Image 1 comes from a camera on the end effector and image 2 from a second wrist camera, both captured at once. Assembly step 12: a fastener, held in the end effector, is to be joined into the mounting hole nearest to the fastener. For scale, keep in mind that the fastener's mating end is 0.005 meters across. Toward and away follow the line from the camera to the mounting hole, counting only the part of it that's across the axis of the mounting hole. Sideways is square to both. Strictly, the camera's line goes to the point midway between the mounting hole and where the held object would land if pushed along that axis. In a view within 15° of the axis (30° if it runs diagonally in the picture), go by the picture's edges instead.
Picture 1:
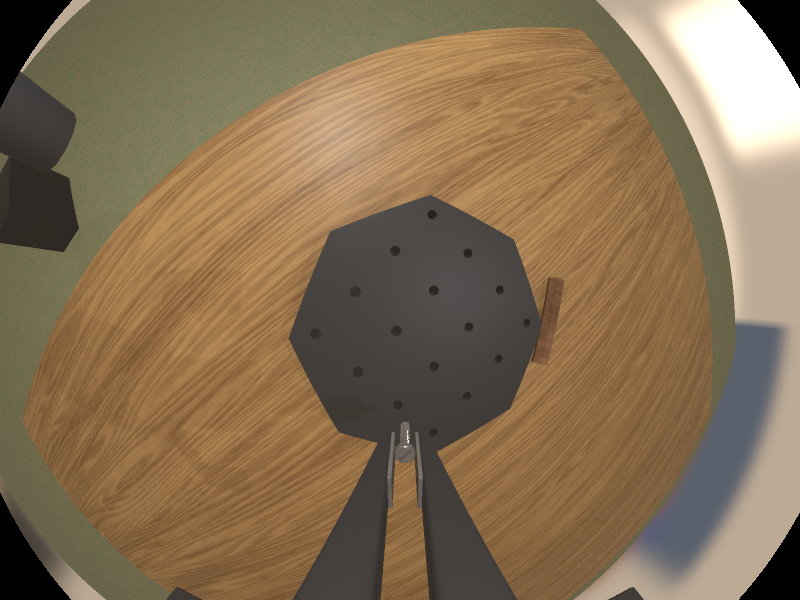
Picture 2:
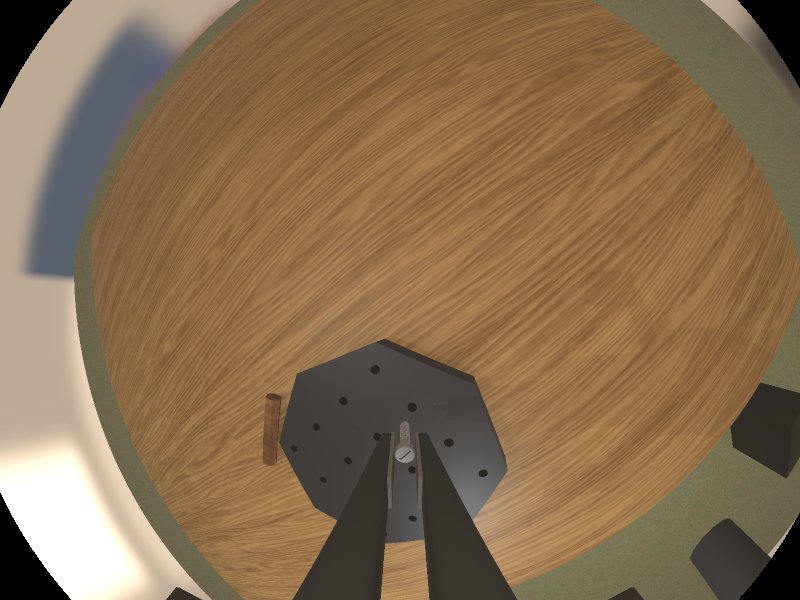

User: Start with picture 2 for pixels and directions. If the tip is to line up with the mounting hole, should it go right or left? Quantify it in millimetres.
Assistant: 1.9 mm left
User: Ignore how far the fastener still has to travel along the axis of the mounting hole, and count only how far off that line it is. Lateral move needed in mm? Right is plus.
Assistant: -1.9 mm
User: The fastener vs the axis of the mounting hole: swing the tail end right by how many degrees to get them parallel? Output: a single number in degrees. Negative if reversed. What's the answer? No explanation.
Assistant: -12
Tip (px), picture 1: (404, 425)
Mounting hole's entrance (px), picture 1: (397, 405)
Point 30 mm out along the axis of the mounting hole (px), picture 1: (409, 425)
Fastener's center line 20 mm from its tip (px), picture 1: (404, 442)
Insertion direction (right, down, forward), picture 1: [-0.23, -0.03, 0.97]
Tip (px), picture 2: (404, 425)
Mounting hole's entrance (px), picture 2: (412, 407)
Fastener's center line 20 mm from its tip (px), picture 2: (404, 442)
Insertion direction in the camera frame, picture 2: [0.23, 0.03, 0.97]
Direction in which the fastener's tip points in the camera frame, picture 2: [0.00, 0.00, 1.00]
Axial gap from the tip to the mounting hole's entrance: 29.2 mm
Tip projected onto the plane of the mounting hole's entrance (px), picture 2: (415, 407)
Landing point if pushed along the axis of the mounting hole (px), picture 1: (394, 405)
